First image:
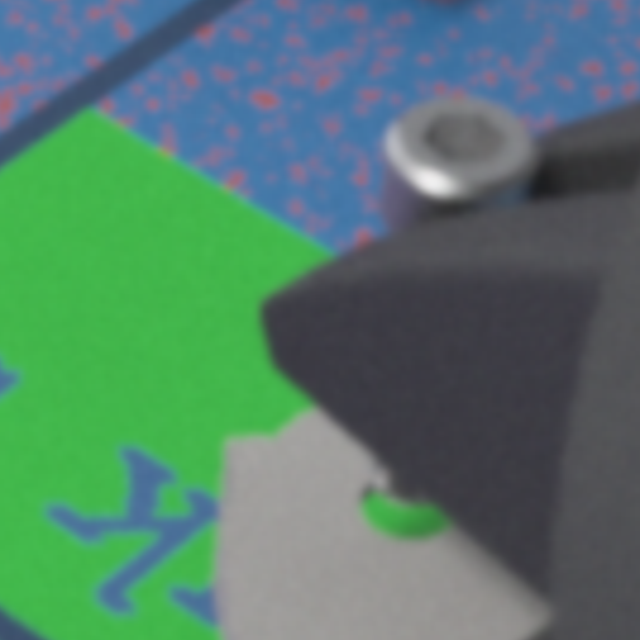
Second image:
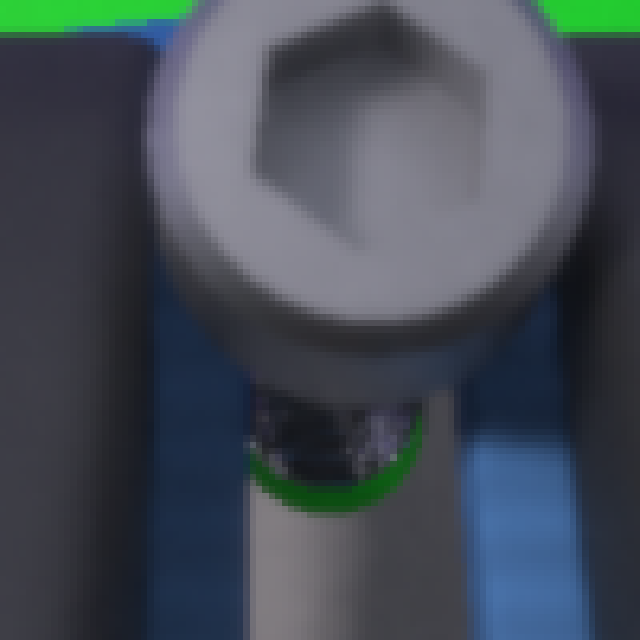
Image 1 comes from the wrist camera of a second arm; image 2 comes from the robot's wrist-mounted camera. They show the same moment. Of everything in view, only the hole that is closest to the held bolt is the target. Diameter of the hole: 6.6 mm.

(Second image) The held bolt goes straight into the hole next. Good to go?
Yes. It's lined up and straight, so guide it straight in.
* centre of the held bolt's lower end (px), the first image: (411, 479)
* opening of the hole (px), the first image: (407, 505)
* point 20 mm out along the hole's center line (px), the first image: (440, 290)
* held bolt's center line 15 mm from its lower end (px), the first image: (436, 317)
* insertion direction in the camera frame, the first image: [-0.04, 0.66, 0.75]
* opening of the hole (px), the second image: (327, 411)
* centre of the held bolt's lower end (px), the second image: (326, 397)
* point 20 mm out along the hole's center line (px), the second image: (348, 266)
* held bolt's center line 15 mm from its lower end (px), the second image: (344, 289)
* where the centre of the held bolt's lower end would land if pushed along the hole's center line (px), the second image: (324, 413)
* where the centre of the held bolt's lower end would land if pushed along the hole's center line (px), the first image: (407, 506)
